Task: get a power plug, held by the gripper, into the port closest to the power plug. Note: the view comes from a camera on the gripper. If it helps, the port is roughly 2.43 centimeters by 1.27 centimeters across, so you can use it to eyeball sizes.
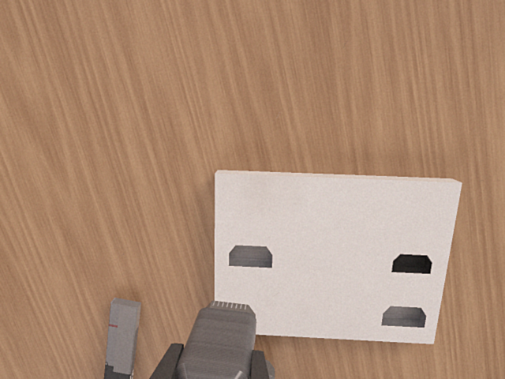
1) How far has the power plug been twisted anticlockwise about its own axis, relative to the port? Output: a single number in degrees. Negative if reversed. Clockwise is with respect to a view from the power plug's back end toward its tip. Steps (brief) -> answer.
Across its tip, its midline runs from (204, 310) to (255, 316)
Matched to the port, that would run from (204, 311) to (255, 315)
So it's rolled about 2° clockwise
So: -2

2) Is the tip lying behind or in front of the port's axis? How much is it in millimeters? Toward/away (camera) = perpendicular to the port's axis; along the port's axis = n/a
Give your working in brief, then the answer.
Tip at (229, 313), port at (250, 256)
Gap along the axis ≈ 37.0 mm
Pushed straight in, it lands at (236, 276)
Its miss has a component of 22.1 px away from the viewer
Scale that way ≈ 1.66 px/mm
Offset = 22.1 / 1.66 = 13.3 mm
So: 13.3 mm behind

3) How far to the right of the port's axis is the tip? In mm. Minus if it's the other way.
-5.9

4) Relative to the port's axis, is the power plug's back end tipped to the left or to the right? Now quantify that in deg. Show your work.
Tip at (229, 313)
30 mm back along its center line: (216, 362)
If it were straight, that would be at (221, 357)
The difference has a component of 3.9 px to the left
At about 2.62 px/mm, that's 3.9 / 2.62 = 1.5 mm
Its back end leans asin(1.5 / 30) = 3° that way, so its tip points to the right
So: 3 deg left

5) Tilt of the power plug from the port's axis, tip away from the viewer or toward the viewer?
toward

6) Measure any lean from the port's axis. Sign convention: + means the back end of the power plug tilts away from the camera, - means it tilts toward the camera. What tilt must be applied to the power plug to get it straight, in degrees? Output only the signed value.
-6

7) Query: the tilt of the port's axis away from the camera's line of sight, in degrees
24

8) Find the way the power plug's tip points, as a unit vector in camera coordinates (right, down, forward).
[0.11, -0.33, 0.94]
